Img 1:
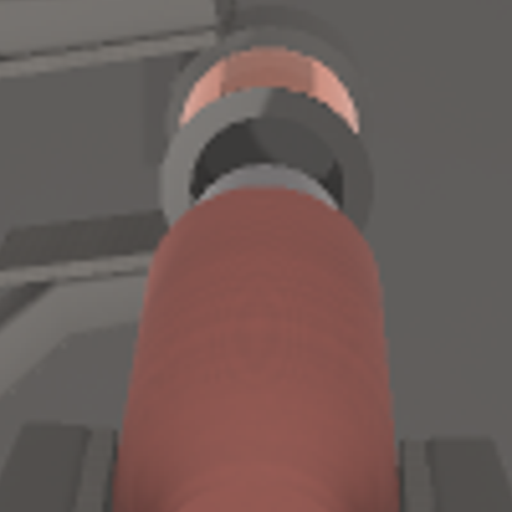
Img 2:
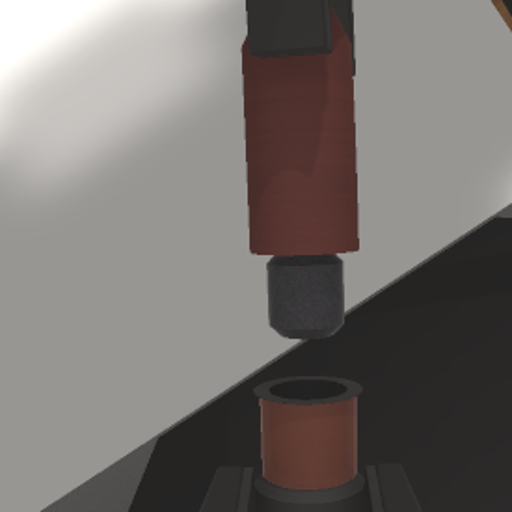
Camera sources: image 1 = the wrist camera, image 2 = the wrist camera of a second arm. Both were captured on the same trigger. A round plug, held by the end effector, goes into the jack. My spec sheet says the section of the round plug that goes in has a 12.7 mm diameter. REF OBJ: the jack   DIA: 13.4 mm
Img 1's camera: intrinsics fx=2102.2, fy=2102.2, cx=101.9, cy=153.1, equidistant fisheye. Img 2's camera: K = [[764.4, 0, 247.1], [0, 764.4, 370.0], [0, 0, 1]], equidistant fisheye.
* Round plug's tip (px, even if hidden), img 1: [265, 229]
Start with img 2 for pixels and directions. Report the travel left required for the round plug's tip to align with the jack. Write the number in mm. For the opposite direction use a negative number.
0.0
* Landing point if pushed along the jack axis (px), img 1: [267, 188]
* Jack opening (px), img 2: [308, 389]
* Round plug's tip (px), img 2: [307, 334]
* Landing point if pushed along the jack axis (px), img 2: [308, 389]
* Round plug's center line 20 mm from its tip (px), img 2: [303, 214]
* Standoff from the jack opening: 9.5 mm
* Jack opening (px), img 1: [267, 188]
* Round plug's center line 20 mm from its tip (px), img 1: [262, 327]
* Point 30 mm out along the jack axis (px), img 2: [303, 211]
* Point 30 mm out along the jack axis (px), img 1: [260, 331]
